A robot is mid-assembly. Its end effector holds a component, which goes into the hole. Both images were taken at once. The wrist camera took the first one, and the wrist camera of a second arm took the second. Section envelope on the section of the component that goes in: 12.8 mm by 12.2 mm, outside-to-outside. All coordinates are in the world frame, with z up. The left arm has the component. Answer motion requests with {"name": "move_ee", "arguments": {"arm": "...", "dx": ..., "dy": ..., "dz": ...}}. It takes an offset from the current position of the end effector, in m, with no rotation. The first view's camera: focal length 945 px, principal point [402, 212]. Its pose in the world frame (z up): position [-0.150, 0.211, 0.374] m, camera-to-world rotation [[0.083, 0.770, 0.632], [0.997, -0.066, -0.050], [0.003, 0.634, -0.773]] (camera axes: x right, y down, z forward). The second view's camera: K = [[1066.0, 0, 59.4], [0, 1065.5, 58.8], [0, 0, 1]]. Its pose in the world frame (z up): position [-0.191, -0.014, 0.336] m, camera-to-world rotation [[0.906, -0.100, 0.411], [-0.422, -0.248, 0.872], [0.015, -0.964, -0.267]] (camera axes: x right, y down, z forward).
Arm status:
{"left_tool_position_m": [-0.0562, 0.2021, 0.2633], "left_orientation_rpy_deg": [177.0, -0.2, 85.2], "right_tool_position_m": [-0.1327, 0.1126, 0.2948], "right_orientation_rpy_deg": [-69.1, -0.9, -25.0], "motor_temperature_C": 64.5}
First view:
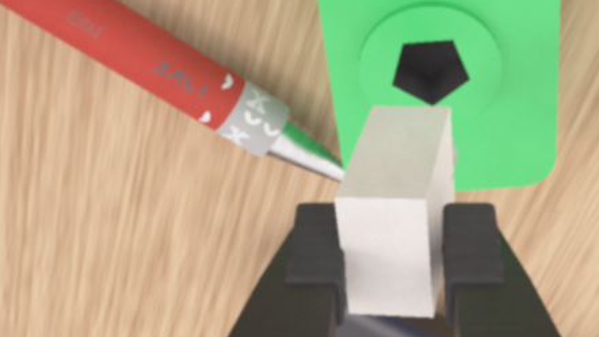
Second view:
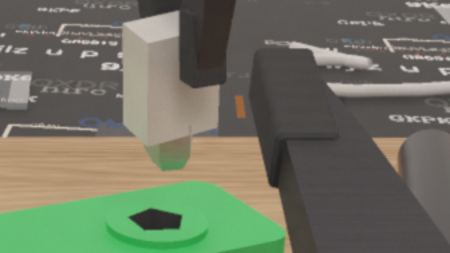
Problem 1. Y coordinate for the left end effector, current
0.2021 m
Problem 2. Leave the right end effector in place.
{"name": "move_ee", "arguments": {"arm": "right", "dx": 0.0000, "dy": 0.0000, "dz": 0.0000}}
